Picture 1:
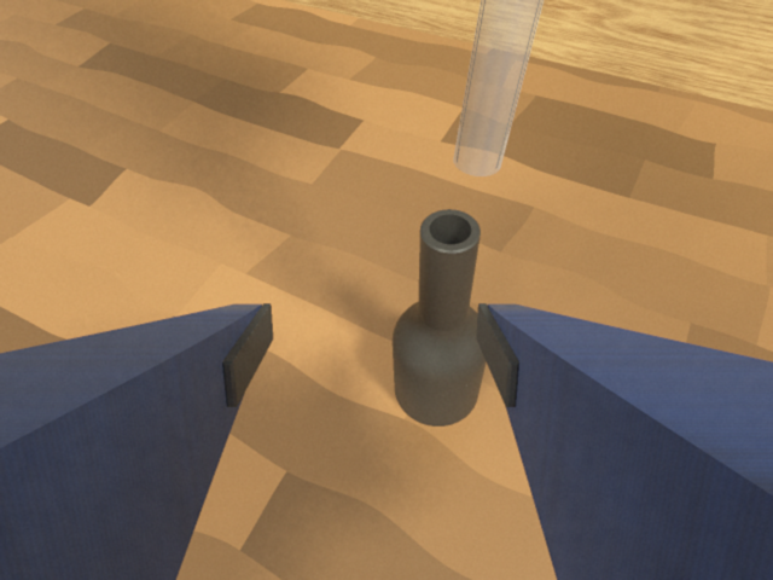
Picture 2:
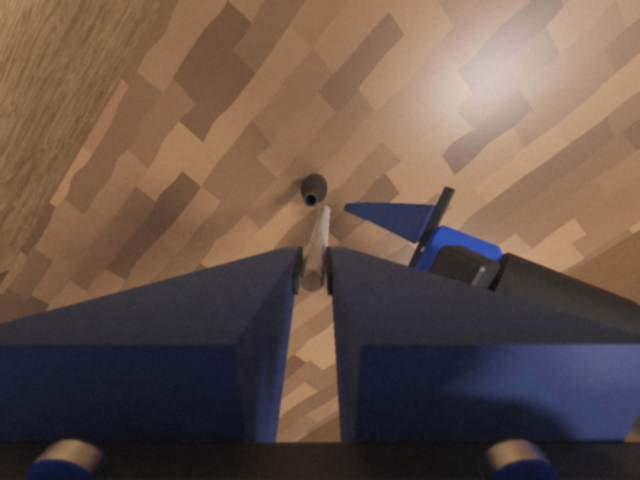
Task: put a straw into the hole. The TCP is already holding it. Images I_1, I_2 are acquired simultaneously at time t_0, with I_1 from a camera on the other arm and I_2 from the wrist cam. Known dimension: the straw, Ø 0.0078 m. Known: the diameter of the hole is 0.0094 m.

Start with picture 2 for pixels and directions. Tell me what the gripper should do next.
Swing the straw's rear end 5 degrees toward the bottom of the picture, pivoting on its tip. Shift the straw 1.3 cm to the left and 0.2 cm toward the top of the picture. Then slide it straight in.
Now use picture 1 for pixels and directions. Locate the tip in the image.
(477, 161)
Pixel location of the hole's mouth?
(450, 229)
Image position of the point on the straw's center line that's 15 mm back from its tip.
(496, 73)
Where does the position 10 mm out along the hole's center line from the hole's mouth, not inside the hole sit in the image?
(453, 195)
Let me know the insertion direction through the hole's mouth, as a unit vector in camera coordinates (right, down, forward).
[0.03, 0.61, 0.79]
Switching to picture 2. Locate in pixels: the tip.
(324, 210)
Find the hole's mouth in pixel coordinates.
(310, 199)
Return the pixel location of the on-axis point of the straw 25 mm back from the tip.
(323, 216)
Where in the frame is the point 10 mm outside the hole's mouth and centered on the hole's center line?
(310, 202)
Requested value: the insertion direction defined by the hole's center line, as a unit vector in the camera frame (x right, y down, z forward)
[0.03, -0.36, 0.93]
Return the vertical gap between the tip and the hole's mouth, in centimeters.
2.9 cm
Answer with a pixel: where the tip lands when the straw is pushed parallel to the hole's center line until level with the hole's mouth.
(325, 202)
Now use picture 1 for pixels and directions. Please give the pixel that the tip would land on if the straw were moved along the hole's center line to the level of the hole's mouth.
(462, 273)
